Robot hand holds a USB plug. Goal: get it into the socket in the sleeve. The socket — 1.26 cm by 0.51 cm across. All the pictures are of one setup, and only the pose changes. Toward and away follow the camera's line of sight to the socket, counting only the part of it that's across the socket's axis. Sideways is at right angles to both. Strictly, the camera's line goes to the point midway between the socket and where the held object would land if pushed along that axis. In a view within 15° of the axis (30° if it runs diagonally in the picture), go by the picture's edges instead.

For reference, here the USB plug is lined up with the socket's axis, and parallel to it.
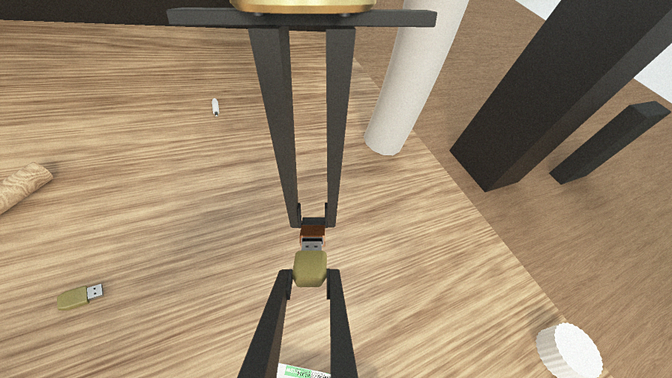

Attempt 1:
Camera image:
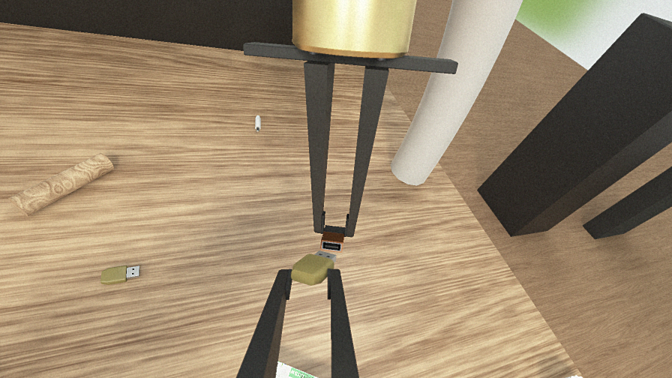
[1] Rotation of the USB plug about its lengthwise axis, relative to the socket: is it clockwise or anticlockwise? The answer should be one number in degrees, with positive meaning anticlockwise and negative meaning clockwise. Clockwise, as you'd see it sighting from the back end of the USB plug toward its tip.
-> 1
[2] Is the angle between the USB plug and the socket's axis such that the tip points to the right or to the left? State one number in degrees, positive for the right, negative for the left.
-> 17
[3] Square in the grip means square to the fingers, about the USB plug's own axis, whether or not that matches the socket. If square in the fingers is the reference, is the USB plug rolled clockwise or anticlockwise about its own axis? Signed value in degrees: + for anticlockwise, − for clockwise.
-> -7
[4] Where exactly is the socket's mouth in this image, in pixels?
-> (331, 246)

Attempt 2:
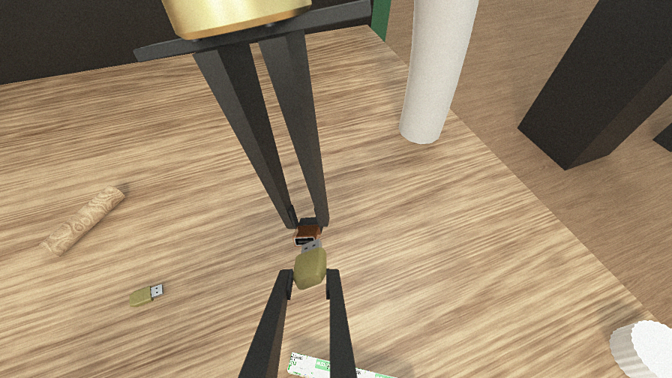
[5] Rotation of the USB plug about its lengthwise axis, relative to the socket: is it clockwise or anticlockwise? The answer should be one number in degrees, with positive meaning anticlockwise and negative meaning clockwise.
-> 15
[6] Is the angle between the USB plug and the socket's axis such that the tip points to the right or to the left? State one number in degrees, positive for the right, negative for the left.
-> -8
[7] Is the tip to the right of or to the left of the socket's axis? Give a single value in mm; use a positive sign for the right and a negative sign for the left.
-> 5.1
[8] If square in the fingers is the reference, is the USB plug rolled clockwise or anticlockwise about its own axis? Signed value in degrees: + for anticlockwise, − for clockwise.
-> 24
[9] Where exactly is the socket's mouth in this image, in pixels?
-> (304, 241)

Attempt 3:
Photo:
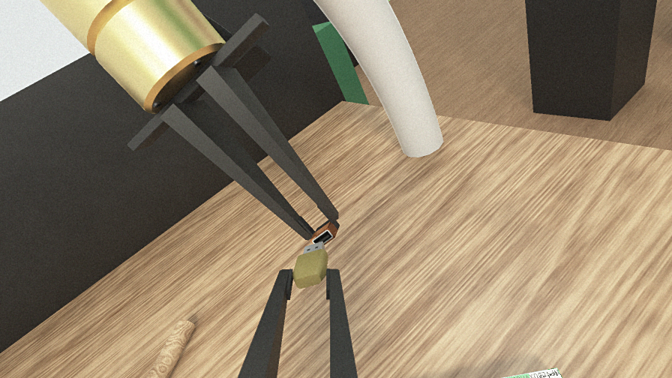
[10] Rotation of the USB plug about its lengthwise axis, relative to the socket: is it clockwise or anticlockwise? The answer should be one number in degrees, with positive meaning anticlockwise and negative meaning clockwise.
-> -19
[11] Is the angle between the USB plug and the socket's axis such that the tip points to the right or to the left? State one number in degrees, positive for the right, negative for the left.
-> -8
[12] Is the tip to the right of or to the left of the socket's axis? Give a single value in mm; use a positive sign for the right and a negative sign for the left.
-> -2.0
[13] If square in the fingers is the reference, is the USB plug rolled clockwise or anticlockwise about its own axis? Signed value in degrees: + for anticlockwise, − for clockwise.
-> 20
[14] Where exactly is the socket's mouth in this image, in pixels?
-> (322, 238)

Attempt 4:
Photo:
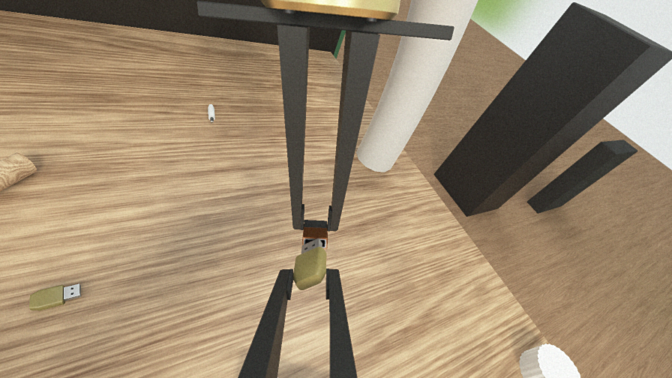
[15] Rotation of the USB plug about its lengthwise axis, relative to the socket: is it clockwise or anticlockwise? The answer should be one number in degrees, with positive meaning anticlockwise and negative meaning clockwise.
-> 31
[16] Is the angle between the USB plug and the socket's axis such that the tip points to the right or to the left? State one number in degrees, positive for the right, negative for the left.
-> 1
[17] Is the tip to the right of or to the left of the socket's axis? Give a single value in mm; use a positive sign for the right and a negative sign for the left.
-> -1.8
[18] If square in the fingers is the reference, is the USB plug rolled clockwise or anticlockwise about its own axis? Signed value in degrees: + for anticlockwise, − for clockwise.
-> 27
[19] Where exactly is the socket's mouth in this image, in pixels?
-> (314, 243)

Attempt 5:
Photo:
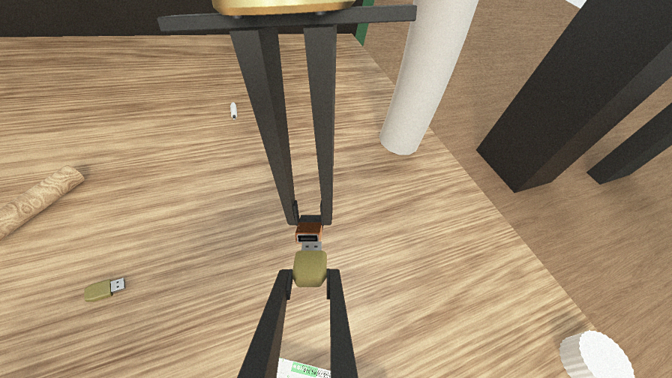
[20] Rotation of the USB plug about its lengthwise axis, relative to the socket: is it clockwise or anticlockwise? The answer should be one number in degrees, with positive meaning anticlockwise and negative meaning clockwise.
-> -2
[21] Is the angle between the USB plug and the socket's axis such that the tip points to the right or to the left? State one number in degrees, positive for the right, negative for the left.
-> -4
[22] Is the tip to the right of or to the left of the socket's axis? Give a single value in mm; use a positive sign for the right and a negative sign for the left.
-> 3.5
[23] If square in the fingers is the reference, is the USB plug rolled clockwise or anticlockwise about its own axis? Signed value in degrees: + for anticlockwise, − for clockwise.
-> 0
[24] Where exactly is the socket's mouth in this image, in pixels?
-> (307, 238)

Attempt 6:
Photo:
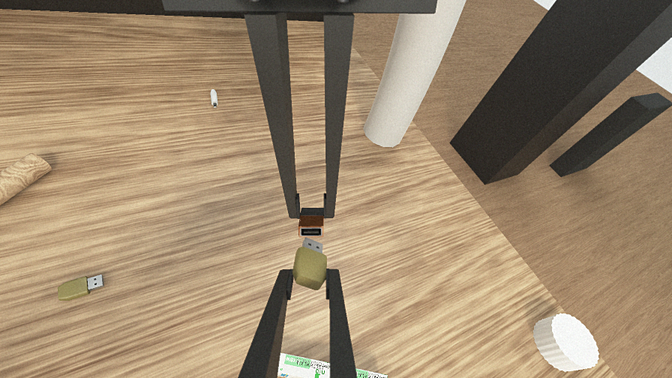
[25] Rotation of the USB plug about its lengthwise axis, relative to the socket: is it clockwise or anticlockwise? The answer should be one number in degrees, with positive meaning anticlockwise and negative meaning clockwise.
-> -25
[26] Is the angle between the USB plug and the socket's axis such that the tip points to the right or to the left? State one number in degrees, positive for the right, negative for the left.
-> 1
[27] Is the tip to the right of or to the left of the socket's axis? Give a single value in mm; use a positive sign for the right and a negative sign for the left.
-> 1.7
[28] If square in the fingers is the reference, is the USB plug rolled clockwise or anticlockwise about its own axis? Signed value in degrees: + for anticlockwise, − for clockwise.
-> -25
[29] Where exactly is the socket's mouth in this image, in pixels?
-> (311, 231)

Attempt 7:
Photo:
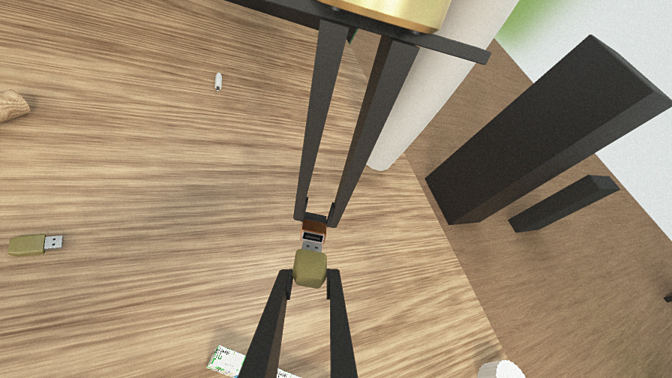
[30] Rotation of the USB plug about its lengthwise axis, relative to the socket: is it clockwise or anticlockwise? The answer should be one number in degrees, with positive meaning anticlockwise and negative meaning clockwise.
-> 1
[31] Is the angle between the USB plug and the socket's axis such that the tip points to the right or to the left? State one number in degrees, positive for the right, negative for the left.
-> 0
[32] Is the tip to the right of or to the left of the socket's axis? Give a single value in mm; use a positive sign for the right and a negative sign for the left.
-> -0.2
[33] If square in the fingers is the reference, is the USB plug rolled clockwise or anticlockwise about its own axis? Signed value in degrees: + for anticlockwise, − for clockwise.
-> -13
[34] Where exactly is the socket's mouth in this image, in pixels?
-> (312, 237)
